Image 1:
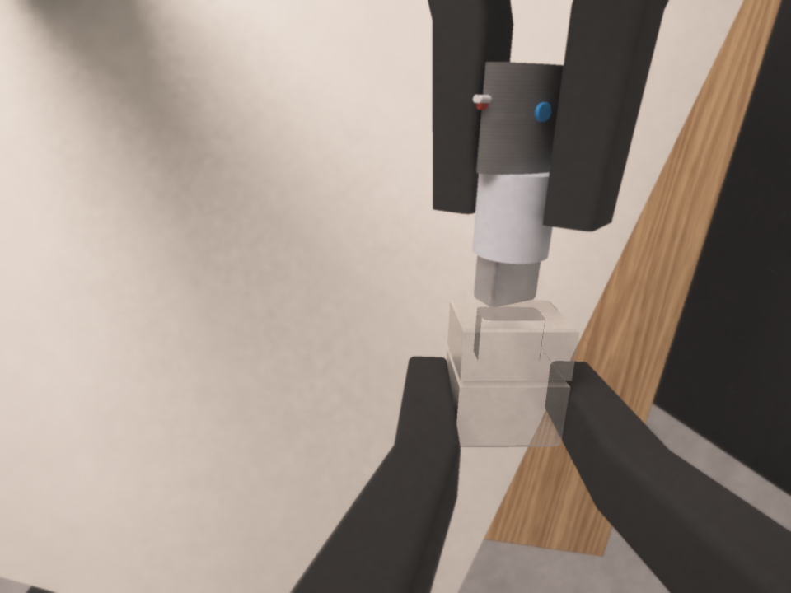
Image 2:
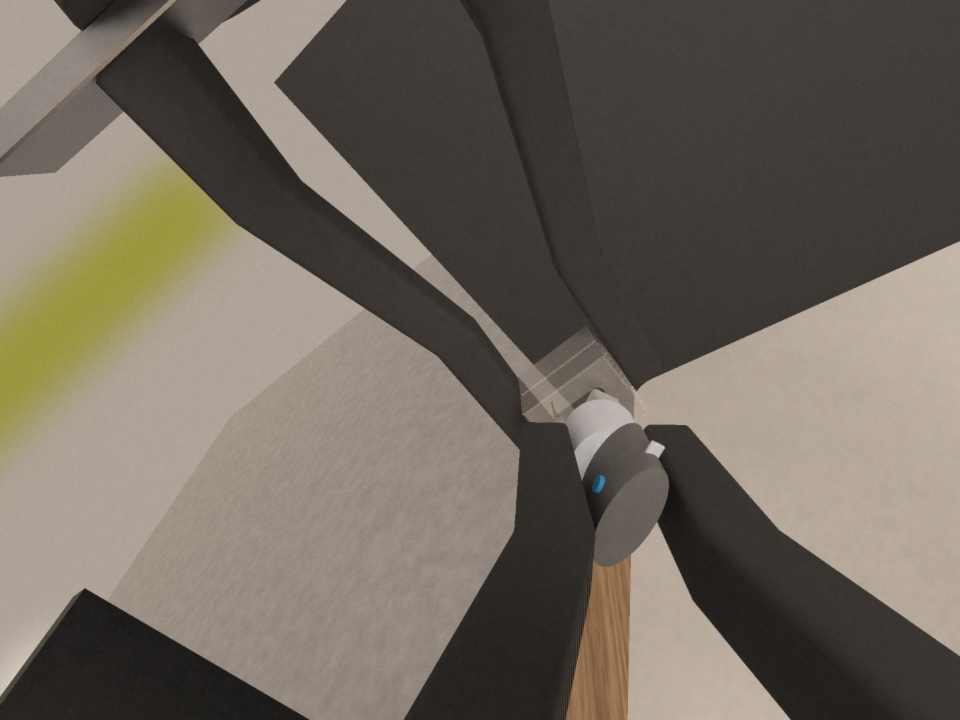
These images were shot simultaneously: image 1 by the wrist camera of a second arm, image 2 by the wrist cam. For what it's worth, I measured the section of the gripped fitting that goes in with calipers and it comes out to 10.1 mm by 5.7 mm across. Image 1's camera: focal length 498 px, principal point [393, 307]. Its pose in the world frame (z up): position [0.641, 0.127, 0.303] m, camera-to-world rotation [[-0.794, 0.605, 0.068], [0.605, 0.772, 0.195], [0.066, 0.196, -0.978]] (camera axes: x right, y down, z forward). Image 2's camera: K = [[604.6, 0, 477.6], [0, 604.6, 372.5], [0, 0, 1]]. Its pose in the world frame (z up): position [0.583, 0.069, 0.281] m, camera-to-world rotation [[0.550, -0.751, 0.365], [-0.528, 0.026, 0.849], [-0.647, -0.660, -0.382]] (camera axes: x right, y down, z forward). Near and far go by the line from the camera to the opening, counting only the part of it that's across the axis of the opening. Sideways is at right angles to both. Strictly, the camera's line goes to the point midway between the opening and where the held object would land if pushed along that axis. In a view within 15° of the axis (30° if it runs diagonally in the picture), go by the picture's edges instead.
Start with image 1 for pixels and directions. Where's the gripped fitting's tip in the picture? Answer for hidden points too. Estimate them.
[504, 298]

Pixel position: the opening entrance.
[510, 313]

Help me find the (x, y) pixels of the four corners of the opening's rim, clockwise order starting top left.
[475, 306], [535, 307], [547, 320], [483, 320]

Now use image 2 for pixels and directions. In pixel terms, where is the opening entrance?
[585, 414]

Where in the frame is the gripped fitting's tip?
[593, 416]

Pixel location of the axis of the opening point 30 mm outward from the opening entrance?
[614, 494]

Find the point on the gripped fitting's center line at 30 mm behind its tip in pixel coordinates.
[620, 492]

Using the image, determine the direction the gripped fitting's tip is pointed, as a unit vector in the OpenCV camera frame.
[0.06, -0.29, 0.95]

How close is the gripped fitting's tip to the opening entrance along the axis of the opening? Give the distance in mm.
3.0 mm

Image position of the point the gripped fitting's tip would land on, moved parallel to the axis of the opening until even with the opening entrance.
[591, 409]

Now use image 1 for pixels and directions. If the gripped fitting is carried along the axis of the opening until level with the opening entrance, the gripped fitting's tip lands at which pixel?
[502, 313]

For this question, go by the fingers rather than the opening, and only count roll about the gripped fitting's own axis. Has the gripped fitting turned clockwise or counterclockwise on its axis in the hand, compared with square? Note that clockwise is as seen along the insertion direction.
Clockwise

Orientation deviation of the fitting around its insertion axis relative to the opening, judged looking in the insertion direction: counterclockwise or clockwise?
counterclockwise

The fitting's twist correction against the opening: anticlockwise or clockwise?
The twist correction is clockwise.

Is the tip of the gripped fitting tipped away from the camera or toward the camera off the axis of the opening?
Away

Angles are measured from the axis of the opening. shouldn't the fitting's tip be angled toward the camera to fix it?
yes

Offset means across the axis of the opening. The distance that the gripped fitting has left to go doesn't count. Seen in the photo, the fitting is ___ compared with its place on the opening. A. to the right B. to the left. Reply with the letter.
B

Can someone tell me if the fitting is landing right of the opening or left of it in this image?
It's landing left of it.

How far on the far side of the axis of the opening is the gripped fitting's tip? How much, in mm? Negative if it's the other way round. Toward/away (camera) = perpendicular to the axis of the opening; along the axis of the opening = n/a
-0.5

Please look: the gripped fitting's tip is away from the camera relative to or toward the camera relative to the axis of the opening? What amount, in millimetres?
Toward, 0.5 mm

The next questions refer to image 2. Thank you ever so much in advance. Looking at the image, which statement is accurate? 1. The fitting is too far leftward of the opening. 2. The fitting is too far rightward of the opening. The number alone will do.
2

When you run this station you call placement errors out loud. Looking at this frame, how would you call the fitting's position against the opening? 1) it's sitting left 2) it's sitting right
2
